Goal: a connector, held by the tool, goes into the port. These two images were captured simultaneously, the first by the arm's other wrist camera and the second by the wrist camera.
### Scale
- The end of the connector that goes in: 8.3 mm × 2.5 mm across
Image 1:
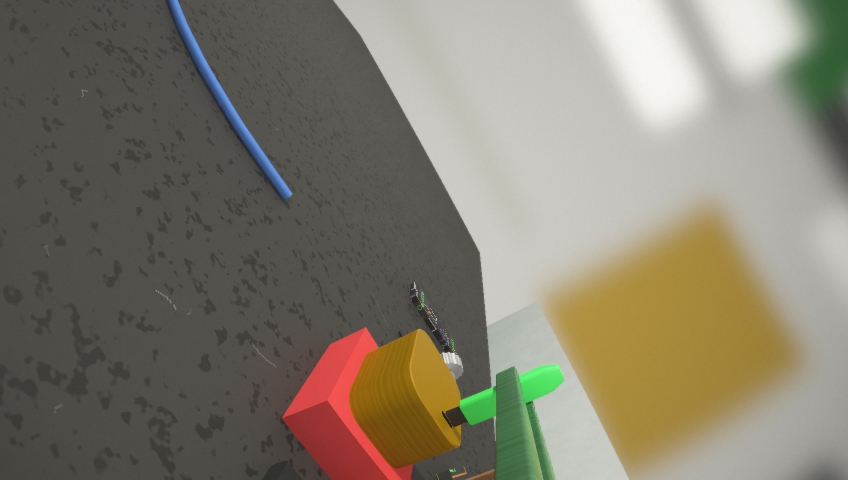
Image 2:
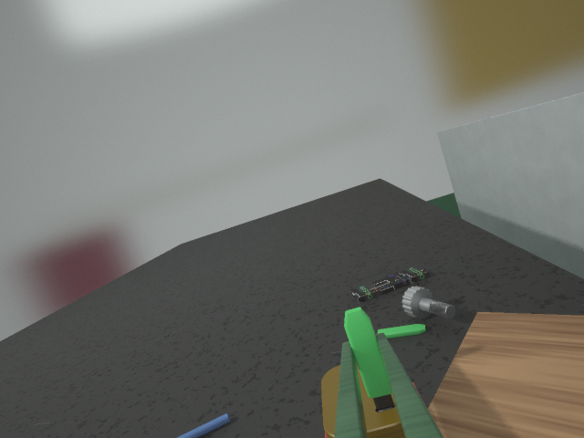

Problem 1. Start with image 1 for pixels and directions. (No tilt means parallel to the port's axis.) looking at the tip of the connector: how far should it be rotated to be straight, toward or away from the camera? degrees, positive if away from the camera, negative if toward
-1.8°

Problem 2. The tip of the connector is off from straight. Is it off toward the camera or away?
away

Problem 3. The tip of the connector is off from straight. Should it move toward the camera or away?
toward
